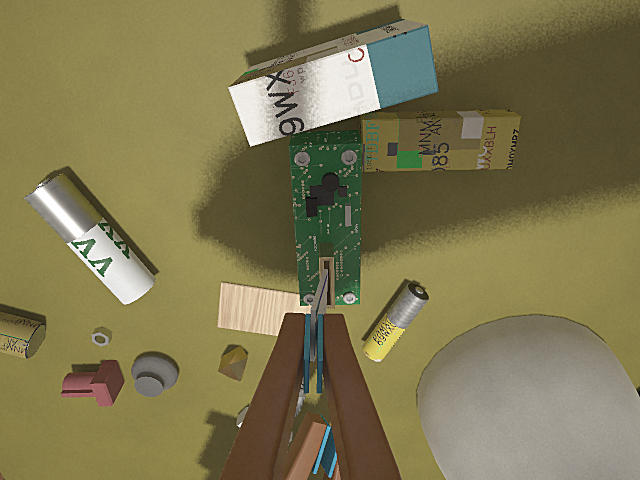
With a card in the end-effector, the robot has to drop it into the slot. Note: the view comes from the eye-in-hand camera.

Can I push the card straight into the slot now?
No. Swing the card's rear end 9 degrees right and 4 degrees farther from the camera, pivoting on its leading end. Roll it 3 degrees counterclockwise, as seen from its rear end. Shift the card 1.1 mm right and 1.0 mm farther from the camera. Then slide it straight in.
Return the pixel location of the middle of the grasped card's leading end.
x=324, y=292
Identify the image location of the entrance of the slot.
x=327, y=284
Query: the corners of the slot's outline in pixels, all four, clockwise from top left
x=323, y=261, x=329, y=261, x=330, y=305, x=325, y=305
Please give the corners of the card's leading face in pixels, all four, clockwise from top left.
x=323, y=268, x=328, y=269, x=326, y=315, x=321, y=314
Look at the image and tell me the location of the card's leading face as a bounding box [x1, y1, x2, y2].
[321, 268, 328, 315]
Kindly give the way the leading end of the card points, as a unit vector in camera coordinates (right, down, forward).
[0.16, -0.42, 0.90]
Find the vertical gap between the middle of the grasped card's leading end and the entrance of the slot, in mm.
7.9
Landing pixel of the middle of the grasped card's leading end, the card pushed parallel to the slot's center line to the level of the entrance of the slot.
x=324, y=282
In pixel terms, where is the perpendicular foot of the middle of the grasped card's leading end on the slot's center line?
x=327, y=294
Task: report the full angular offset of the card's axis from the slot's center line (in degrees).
9
